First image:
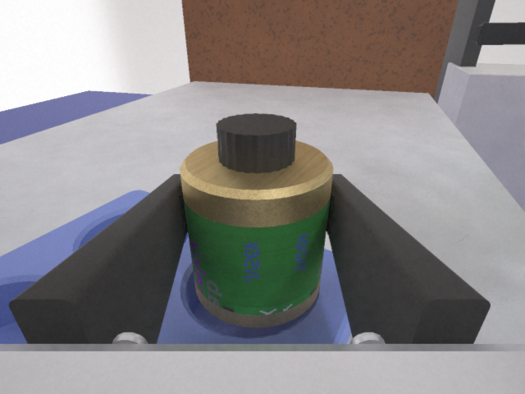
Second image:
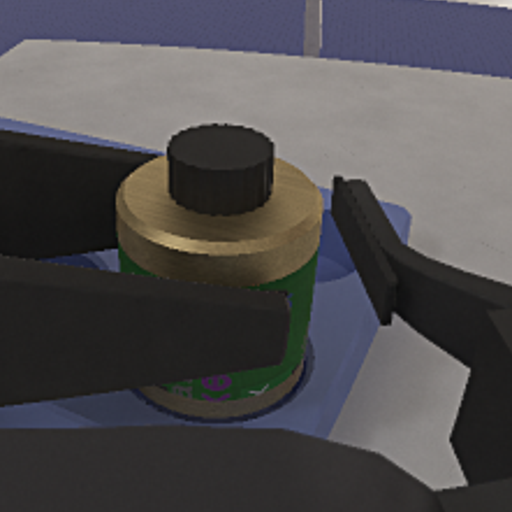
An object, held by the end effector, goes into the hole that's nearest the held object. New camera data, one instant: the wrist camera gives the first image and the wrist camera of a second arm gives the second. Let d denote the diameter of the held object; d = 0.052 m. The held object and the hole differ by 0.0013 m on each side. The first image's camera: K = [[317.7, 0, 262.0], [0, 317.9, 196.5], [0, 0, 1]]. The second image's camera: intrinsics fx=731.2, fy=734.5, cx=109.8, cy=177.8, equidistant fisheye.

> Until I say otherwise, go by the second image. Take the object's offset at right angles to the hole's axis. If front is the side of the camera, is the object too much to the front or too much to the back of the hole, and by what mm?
Too much to the front, 3.2 mm.
